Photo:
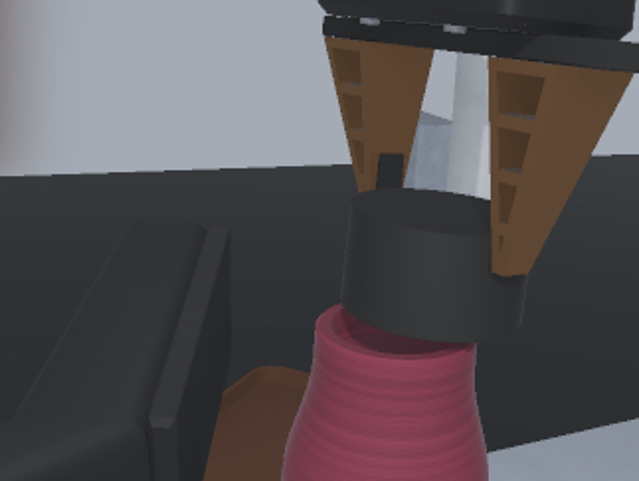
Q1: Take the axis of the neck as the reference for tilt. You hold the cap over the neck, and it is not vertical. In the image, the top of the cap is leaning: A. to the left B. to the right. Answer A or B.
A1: B
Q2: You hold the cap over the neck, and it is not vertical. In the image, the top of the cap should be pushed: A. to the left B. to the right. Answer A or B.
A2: A
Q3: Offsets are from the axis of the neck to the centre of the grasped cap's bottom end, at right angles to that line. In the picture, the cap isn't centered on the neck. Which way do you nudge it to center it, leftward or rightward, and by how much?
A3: Leftward, 8.0 mm
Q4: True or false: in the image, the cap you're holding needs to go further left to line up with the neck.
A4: True
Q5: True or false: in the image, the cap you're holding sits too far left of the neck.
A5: False
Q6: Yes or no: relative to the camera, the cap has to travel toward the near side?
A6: Yes
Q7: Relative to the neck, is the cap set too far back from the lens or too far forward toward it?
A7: Too far back from the lens, 2.9 mm.
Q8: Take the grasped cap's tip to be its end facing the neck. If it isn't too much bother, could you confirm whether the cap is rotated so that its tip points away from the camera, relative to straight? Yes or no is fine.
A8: No
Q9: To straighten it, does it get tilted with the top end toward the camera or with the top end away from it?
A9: Top toward
